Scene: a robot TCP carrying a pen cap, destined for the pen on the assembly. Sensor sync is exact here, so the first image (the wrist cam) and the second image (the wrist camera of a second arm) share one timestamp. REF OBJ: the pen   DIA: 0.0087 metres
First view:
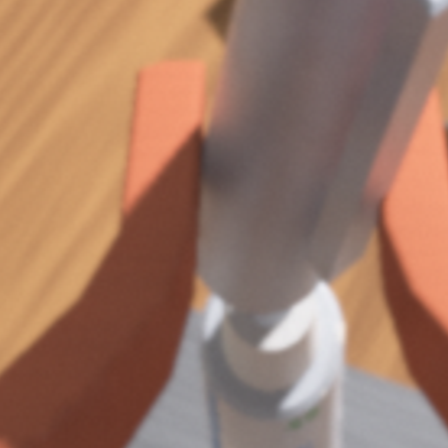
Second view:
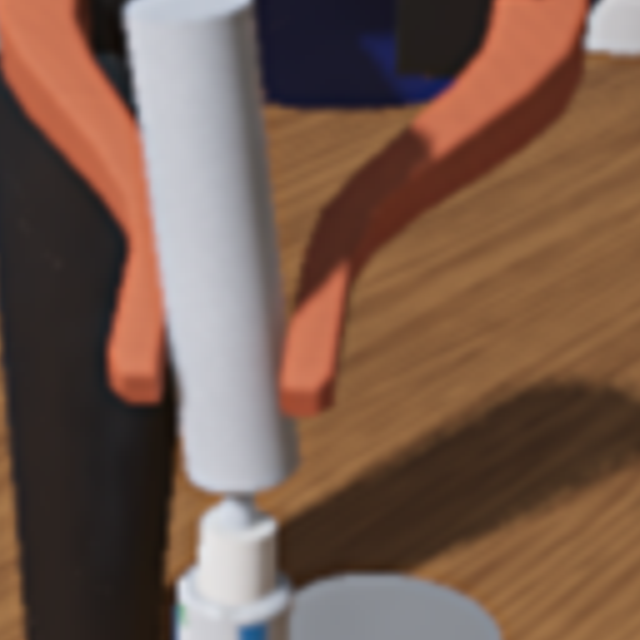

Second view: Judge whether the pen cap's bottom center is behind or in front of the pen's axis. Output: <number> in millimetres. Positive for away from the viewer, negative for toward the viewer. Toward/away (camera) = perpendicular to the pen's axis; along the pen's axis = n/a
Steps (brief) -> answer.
The second view: bottom at (245, 467), pen at (240, 479)
The first view: bottom at (259, 233), pen at (268, 271)
Let g be the gap along the axis, d the offset away from the second view's camera, and s the offset to the right in the second view
s ≈ 0.5 mm
In the second view it looks 1.3 mm out along the axis: 0.88 g + 0.48 d = 1.3
In the first view it looks 2.8 mm out along the axis: 0.35 g - 0.93 d - 0.08 s = 2.8
Solving: g = 2.6 mm, d = -2.1 mm
Final answer: -2.1
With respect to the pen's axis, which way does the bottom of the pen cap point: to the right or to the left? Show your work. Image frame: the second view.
Bottom at (245, 467)
50 mm back along its center line: (190, 22)
If it were straight, that would be at (264, 22)
The difference has a component of 74.1 px to the left
At about 10.19 px/mm, that's 74.1 / 10.19 = 7.3 mm
Its top leans asin(7.3 / 50) = 8° that way, so its bottom points to the right
Final answer: right
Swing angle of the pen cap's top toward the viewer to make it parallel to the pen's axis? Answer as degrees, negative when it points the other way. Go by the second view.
1
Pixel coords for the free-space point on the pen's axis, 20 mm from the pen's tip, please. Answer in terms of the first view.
(264, 162)
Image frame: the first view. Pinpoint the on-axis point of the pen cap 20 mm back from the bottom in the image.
(293, 120)
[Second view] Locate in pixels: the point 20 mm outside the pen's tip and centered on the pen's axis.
(247, 314)
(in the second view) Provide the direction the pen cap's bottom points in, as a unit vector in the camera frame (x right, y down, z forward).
[0.13, 0.87, 0.48]
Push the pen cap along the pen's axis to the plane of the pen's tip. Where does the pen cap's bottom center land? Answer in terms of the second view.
(244, 488)
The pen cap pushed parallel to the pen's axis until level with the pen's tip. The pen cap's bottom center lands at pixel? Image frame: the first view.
(260, 246)
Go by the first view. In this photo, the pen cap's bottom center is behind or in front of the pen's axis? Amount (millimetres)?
2.0 mm behind
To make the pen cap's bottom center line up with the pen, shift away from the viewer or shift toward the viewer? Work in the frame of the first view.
toward
